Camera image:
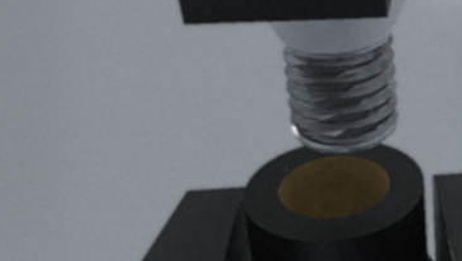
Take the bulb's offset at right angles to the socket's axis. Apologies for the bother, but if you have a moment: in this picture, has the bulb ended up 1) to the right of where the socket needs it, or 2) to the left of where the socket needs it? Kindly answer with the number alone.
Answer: 1
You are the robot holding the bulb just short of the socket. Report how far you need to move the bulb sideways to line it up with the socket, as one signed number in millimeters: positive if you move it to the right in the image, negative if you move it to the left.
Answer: -2 mm
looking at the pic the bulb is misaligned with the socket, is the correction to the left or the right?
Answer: to the left
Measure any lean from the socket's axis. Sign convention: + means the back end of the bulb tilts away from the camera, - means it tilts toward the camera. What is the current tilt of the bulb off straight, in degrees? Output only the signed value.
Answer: -2
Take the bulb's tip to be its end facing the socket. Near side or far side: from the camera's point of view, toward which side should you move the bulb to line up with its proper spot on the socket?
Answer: Far side
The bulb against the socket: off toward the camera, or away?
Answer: toward the camera
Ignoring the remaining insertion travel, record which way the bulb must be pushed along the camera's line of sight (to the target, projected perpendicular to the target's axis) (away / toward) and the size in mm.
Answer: Away, 2 mm
